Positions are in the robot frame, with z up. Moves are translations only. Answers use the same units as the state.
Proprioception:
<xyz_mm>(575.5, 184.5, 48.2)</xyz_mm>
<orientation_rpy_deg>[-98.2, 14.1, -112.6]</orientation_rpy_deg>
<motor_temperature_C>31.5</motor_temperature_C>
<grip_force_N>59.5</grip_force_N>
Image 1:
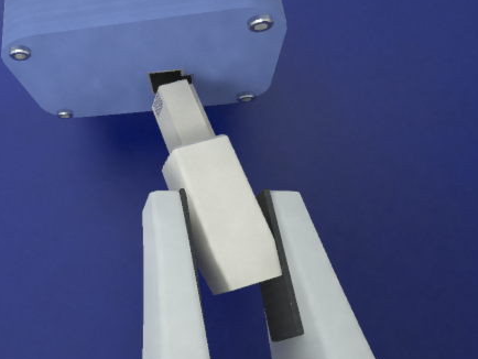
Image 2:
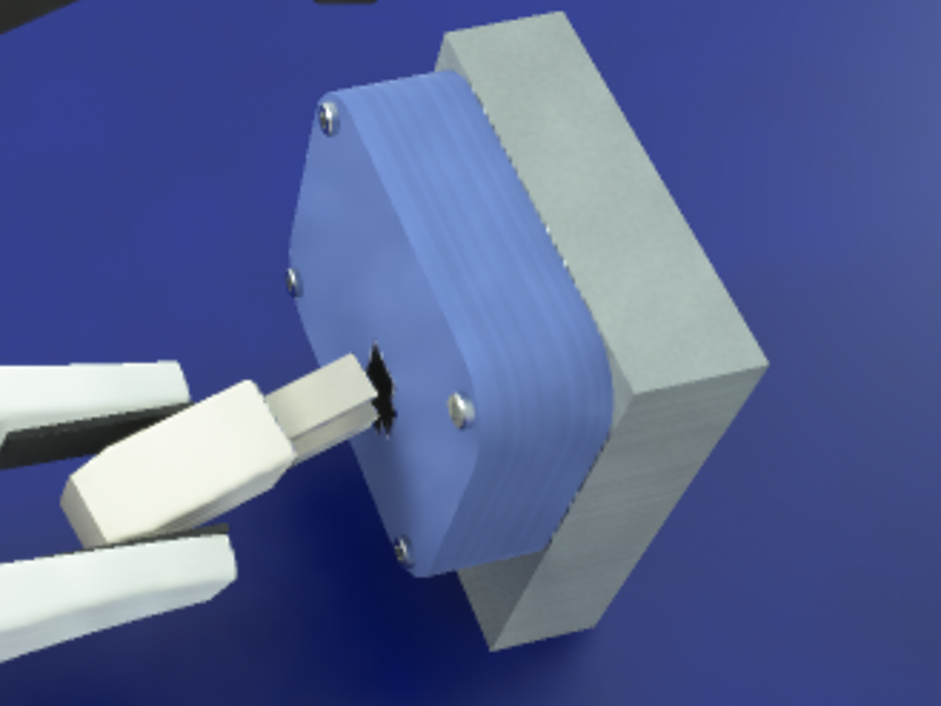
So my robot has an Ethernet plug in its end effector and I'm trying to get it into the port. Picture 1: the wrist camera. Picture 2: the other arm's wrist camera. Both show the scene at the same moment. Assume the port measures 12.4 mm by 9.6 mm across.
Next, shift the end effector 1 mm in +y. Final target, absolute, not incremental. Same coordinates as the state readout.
(575.5, 185.5, 48.2)
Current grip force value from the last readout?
59.5 N
